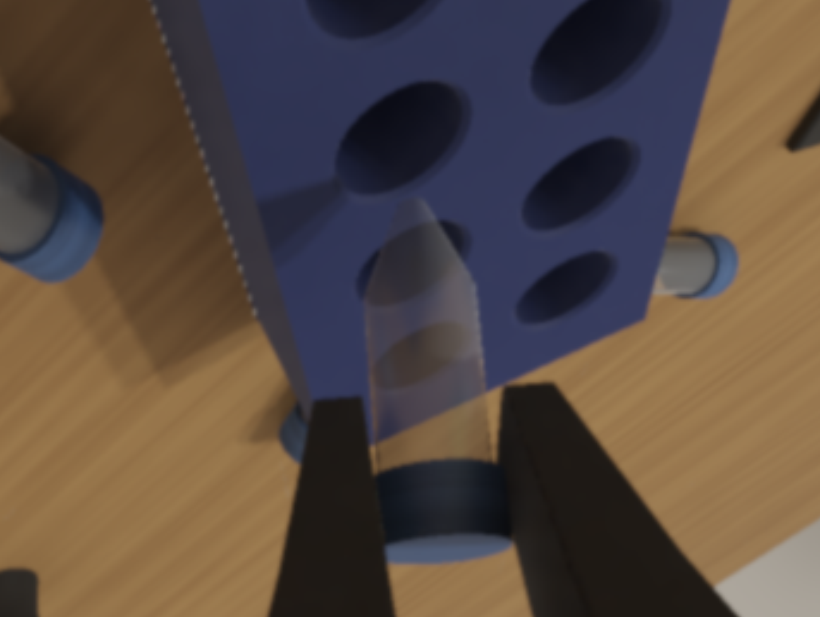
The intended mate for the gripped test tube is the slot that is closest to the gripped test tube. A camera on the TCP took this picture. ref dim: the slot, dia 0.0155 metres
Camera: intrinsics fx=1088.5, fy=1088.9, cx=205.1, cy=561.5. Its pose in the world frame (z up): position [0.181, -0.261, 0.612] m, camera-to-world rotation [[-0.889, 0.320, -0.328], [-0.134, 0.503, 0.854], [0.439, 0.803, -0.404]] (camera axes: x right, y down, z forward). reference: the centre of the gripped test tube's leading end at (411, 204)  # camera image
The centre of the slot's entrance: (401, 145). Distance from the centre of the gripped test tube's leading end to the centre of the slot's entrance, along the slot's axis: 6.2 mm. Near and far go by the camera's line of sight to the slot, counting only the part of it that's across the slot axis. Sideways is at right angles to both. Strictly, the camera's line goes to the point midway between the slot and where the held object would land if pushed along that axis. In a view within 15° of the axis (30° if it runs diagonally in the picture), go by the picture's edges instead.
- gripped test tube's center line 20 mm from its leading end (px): (426, 375)
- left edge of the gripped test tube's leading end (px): (398, 208)
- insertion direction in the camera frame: [-0.36, -0.84, 0.40]
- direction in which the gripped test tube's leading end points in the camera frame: [-0.04, -0.98, 0.20]
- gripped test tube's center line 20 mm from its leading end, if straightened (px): (495, 343)
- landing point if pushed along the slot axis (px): (387, 165)
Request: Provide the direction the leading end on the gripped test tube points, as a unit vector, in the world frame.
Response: [-0.34, -0.31, -0.89]
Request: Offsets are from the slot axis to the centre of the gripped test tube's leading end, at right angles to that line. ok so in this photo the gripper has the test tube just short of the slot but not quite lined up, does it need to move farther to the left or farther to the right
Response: farther to the right
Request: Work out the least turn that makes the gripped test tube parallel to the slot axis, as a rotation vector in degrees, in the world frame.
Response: [16, -16, -1]
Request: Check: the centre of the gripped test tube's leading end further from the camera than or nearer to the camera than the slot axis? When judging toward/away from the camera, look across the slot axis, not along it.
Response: further
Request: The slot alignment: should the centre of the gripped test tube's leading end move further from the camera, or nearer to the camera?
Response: nearer
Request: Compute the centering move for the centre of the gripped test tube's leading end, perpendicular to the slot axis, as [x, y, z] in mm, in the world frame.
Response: [-0.9, -2.6, 0.2]
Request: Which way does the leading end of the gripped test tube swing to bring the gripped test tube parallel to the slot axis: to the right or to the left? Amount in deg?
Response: 23 degrees left
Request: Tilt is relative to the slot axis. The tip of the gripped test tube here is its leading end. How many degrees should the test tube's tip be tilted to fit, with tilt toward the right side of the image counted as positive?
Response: -23°
